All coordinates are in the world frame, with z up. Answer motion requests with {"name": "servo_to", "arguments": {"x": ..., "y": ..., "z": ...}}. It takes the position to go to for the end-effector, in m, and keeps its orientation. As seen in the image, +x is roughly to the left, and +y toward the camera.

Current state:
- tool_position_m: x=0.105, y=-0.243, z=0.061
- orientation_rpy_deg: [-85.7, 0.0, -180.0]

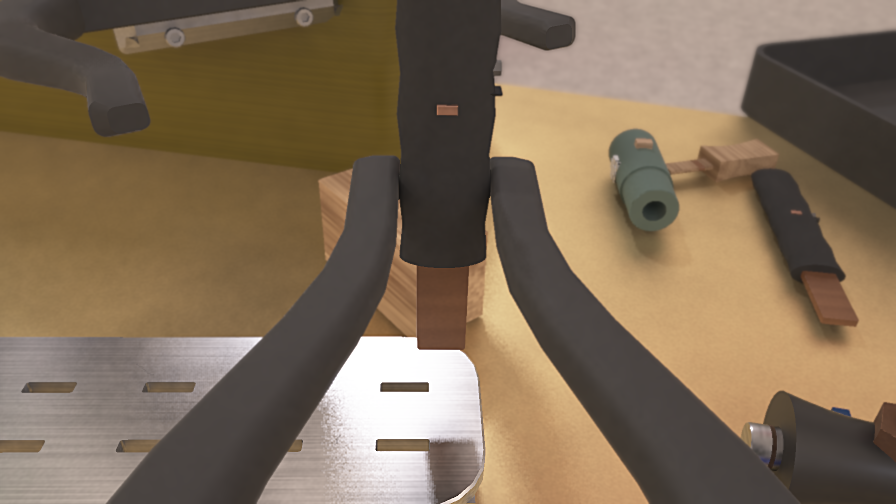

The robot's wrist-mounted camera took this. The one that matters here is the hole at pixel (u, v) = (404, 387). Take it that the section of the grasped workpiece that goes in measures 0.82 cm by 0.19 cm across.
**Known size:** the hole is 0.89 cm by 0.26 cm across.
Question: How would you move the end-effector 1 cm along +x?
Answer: {"name": "servo_to", "arguments": {"x": 0.115, "y": -0.243, "z": 0.061}}

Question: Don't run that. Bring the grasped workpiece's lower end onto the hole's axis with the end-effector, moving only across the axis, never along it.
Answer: {"name": "servo_to", "arguments": {"x": 0.111, "y": -0.243, "z": 0.061}}
